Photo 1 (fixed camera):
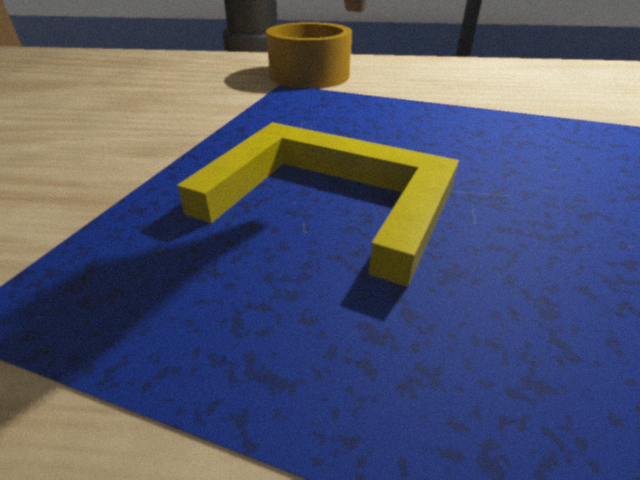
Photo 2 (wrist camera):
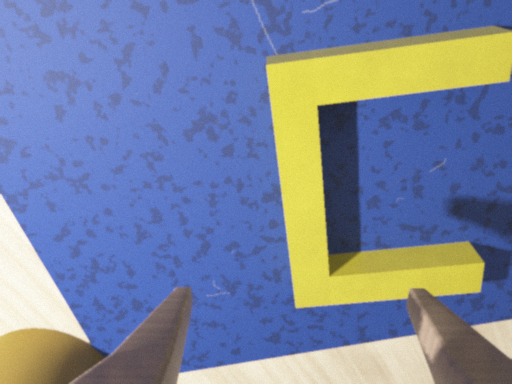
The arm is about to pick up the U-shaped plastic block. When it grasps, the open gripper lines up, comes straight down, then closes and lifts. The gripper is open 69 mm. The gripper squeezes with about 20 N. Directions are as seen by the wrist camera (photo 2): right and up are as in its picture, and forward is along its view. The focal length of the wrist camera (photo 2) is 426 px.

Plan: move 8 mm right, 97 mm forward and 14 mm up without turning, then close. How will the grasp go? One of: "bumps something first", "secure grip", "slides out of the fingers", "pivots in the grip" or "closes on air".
secure grip
